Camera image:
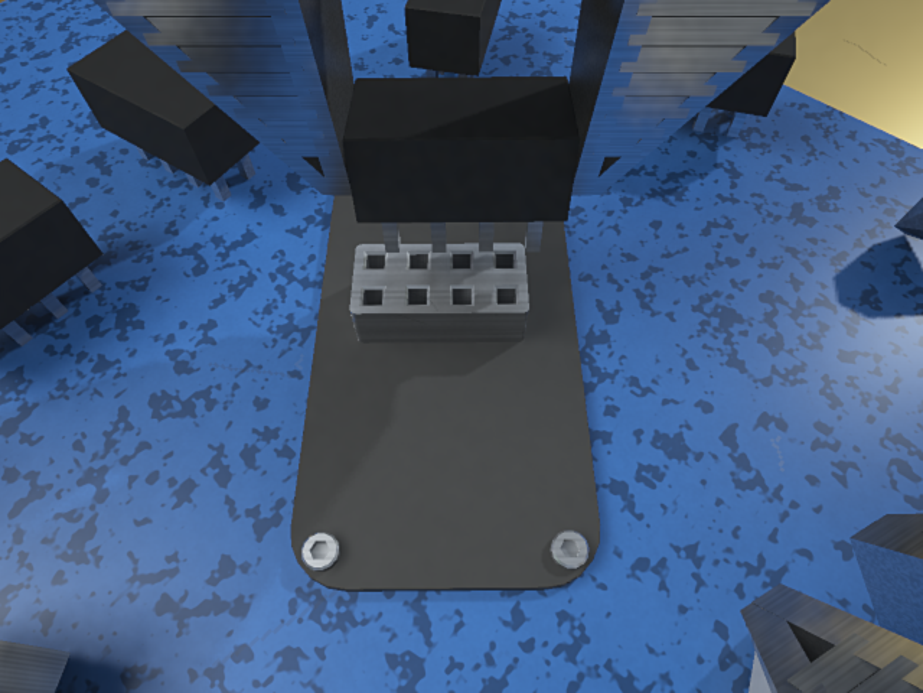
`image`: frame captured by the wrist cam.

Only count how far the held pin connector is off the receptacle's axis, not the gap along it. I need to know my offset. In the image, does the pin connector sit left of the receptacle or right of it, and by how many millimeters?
Right of it, 4.3 mm
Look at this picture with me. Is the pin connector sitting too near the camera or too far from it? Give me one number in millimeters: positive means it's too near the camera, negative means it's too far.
-4.5 mm
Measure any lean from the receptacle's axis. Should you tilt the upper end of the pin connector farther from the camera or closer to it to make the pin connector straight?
closer
